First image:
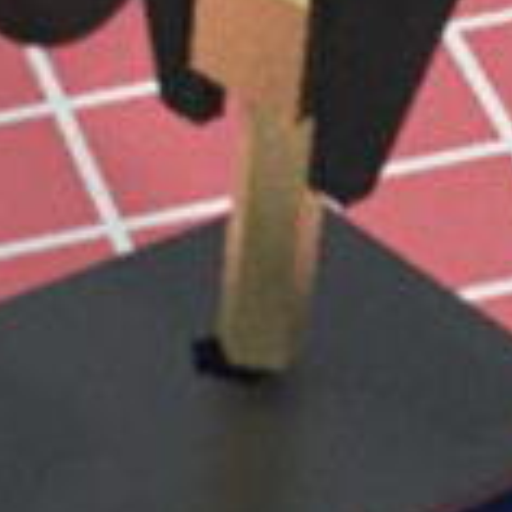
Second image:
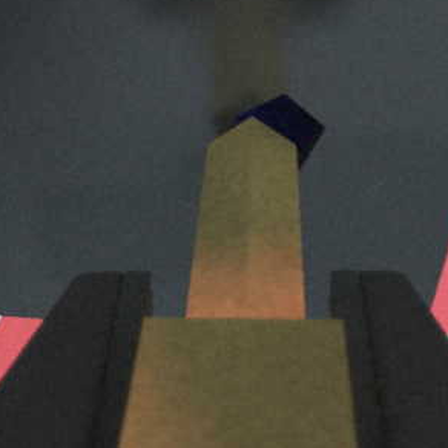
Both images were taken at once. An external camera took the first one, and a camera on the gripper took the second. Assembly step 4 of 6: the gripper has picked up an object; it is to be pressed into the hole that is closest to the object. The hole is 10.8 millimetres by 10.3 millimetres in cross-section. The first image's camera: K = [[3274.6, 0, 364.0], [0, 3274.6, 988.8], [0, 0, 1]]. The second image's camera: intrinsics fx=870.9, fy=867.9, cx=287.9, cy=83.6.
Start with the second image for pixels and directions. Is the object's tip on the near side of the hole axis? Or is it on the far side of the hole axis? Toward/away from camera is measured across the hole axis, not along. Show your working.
The second image: tip at (251, 156), hole at (277, 135)
The first image: tip at (260, 344), hole at (232, 358)
Let g be the gap along the axis, d the offset away from the second image's camera, and s the offset to the right in the second image
s ≈ -3.1 mm
In the second image it looks 2.2 mm out along the axis: 0.53 g + 0.85 d + 0.02 s = 2.2
In the first image it looks 1.9 mm out along the axis: 0.83 g + 0.45 d + 0.33 s = 1.9
Solving: g = 3.1 mm, d = 0.7 mm
Answer: Far side

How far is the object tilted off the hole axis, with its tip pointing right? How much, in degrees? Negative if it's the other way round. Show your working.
Tip at (251, 156)
30 mm back along its center line: (245, 343)
If it were straight, that would be at (254, 351)
The difference has a component of 8.8 px left
At about 11.96 px/mm, that's 8.8 / 11.96 = 0.7 mm
Its back end leans asin(0.7 / 30) = 1° that way, so its tip points right
Answer: +1

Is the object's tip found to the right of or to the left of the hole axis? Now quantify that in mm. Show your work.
Tip at (251, 156), hole at (277, 135)
Gap along the axis ≈ 3.0 mm
Pushed straight in, it lands at (251, 142)
Its miss has a component of 26.3 px left
Scale that way ≈ 8.54 px/mm
Offset = 26.3 / 8.54 = 3.1 mm
Answer: Left, 3.1 mm

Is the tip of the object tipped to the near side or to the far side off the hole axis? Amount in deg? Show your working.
If it were straight, the object would be seen about 33° from end-on
It's seen about 31° from end-on
Its back end leans 33 - 31 = 2° to the near side, so its tip points to the far side
Answer: Far side, 2°

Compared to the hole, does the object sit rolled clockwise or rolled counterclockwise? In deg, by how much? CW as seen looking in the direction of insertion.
Counterclockwise, 7°

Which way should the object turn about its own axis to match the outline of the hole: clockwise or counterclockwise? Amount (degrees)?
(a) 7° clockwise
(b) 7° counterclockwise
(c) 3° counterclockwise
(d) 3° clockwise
a

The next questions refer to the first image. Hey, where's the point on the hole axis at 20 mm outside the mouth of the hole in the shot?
(247, 206)

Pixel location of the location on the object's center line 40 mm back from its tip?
(293, 32)

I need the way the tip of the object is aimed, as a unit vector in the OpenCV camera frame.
[-0.11, 0.68, 0.73]

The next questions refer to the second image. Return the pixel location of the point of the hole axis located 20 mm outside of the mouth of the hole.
(284, 244)

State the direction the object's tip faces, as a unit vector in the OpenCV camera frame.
[-0.02, -0.45, 0.89]

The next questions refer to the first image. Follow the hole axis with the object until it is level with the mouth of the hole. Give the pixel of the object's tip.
(258, 366)

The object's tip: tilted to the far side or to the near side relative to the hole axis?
Far side

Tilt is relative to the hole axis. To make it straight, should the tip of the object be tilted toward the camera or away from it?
The tip should be tilted 2° toward the camera.
